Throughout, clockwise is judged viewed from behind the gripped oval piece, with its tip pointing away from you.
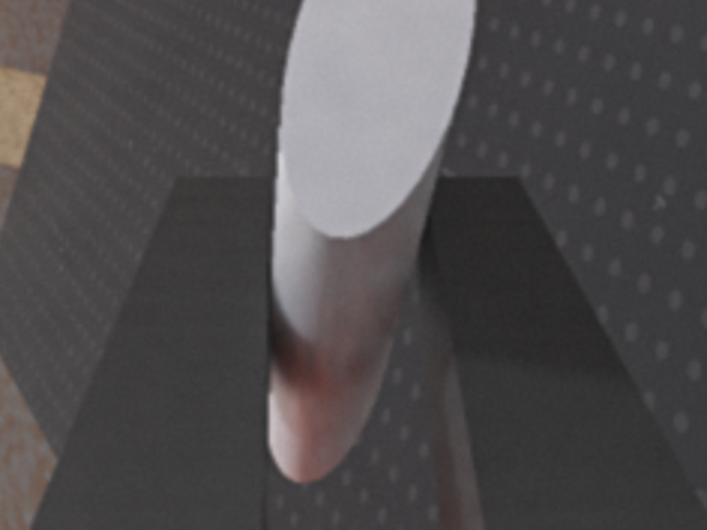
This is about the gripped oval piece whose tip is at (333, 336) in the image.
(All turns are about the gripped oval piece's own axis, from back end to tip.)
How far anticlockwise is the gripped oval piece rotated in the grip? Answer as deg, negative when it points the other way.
-15
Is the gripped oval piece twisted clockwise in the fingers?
yes
